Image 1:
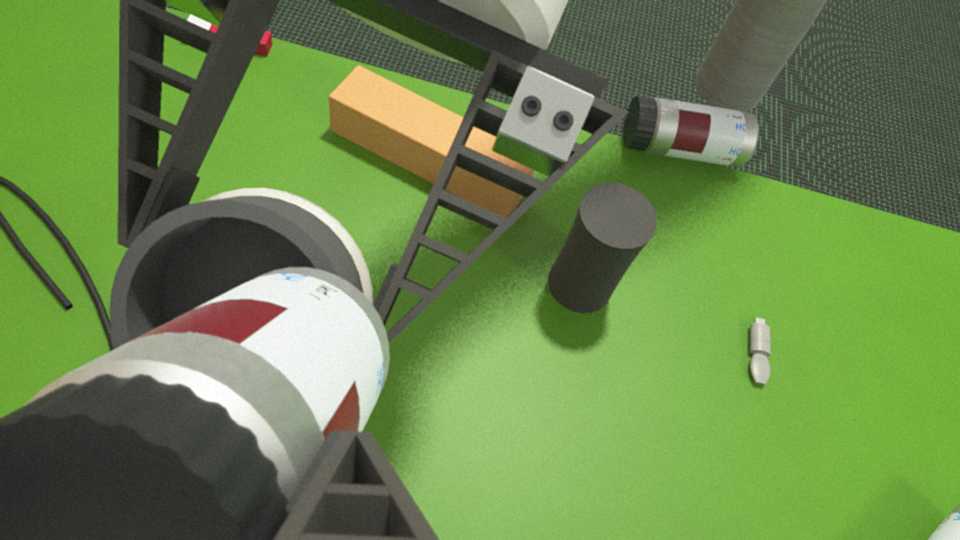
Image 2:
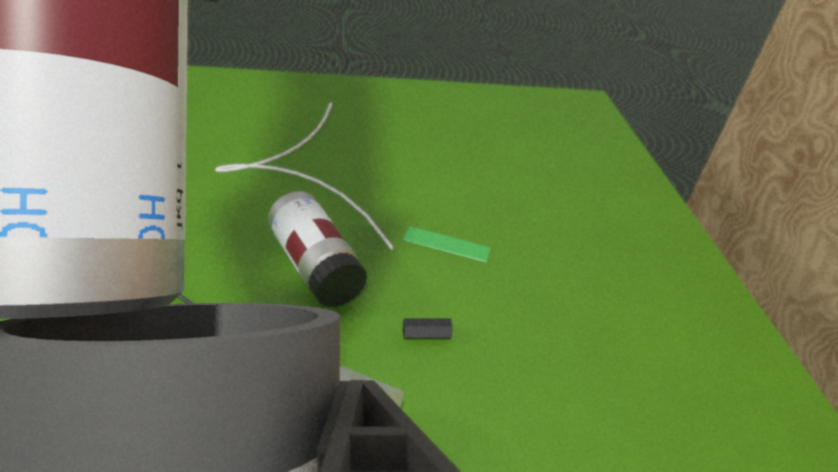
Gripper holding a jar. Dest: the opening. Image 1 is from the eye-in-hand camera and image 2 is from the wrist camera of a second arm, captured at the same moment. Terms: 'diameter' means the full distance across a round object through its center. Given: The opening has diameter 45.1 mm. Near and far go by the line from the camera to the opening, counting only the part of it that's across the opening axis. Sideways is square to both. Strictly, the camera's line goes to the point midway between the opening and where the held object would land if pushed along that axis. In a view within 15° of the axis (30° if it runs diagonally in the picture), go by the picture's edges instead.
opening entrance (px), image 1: (228, 320)
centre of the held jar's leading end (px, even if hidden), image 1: (305, 350)
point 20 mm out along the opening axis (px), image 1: (189, 345)
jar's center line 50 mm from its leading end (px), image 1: (210, 446)
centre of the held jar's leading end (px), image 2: (57, 306)
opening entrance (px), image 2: (174, 318)
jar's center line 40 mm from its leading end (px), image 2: (60, 52)
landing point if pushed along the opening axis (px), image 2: (57, 319)
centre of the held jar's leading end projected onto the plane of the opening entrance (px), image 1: (307, 348)
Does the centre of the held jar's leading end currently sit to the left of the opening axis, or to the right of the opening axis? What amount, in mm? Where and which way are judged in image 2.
left, 16.6 mm
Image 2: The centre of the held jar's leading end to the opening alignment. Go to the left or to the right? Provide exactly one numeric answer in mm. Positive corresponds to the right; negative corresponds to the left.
16.6
